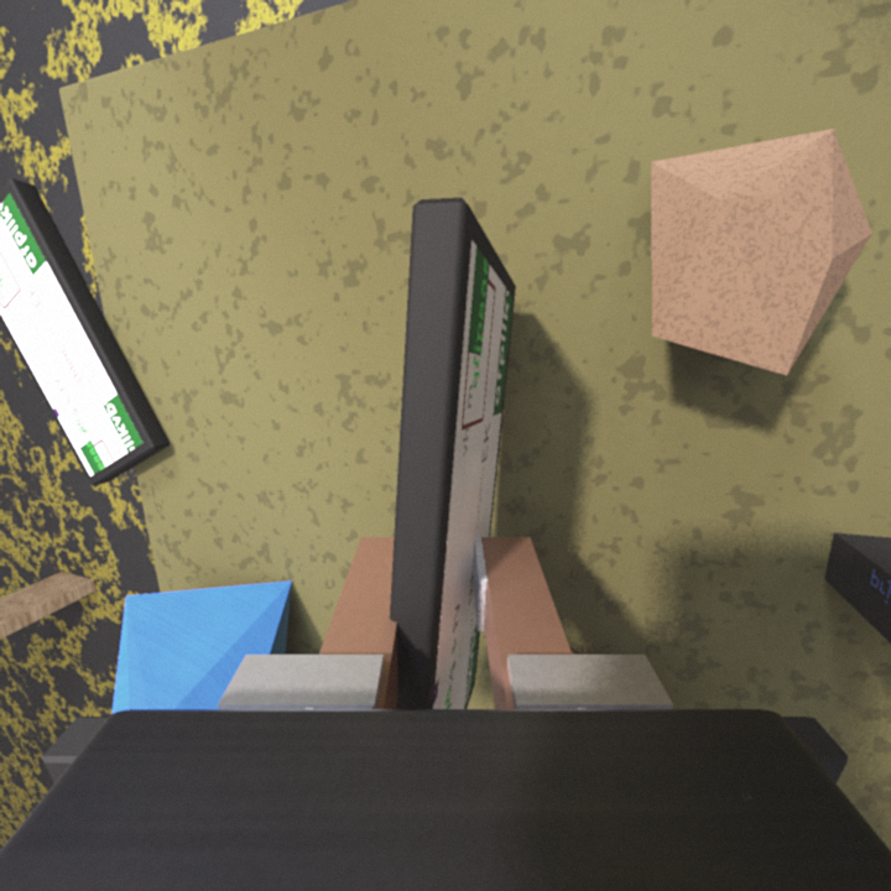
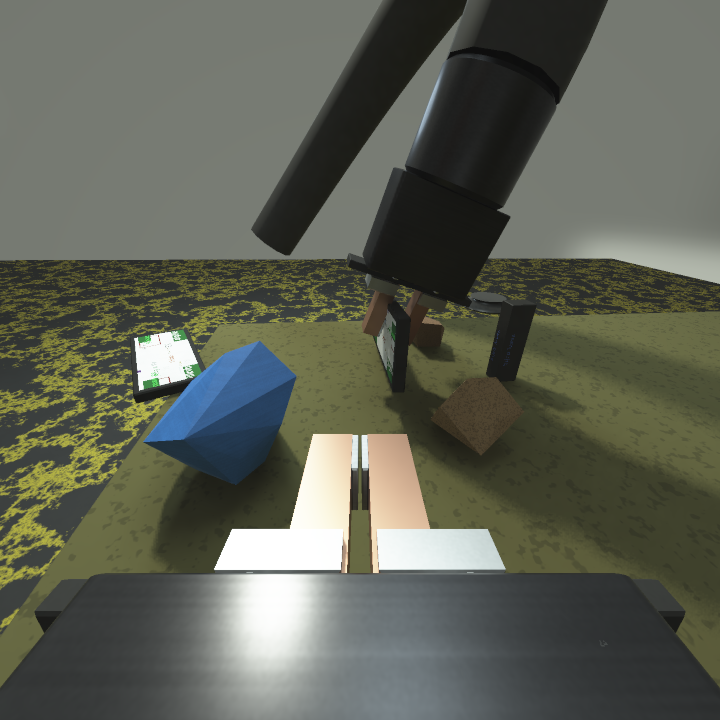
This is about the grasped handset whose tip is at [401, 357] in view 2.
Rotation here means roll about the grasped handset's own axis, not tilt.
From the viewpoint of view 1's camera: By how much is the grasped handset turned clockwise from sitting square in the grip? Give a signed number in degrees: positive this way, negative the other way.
+17.5

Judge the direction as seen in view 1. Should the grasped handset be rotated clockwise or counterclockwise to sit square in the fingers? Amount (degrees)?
Counterclockwise, 17.5 degrees

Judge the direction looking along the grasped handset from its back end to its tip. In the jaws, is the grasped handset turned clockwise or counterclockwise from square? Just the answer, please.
Clockwise
